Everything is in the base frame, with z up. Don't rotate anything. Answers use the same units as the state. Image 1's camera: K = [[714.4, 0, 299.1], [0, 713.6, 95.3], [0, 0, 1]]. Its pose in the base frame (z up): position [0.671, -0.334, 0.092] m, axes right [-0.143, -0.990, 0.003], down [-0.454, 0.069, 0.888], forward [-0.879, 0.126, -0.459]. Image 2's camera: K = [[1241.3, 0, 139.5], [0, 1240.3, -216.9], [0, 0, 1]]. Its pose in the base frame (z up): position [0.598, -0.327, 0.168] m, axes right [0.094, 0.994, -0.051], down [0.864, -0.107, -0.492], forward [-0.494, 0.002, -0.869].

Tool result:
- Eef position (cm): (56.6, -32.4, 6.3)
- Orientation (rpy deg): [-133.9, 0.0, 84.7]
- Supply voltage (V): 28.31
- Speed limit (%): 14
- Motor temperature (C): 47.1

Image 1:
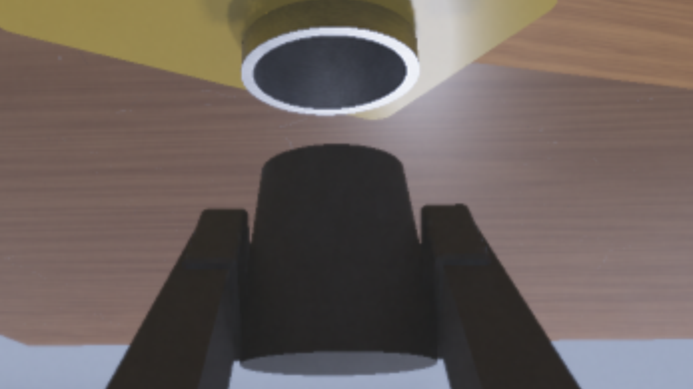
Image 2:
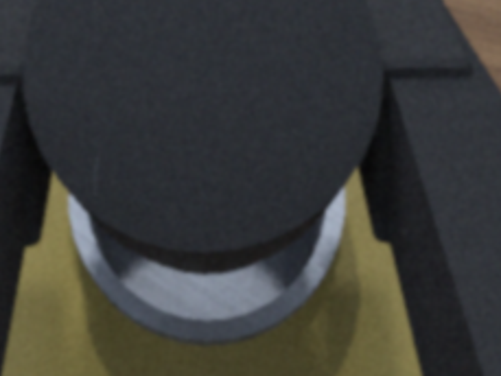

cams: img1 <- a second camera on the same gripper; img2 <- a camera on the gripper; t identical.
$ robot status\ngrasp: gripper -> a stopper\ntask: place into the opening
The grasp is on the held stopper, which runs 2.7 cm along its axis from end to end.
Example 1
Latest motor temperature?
47.1 C
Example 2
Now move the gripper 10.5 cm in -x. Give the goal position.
(46.1, -32.4, 6.3)
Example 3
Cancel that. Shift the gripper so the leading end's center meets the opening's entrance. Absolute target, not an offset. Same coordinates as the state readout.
(56.6, -32.4, 4.7)
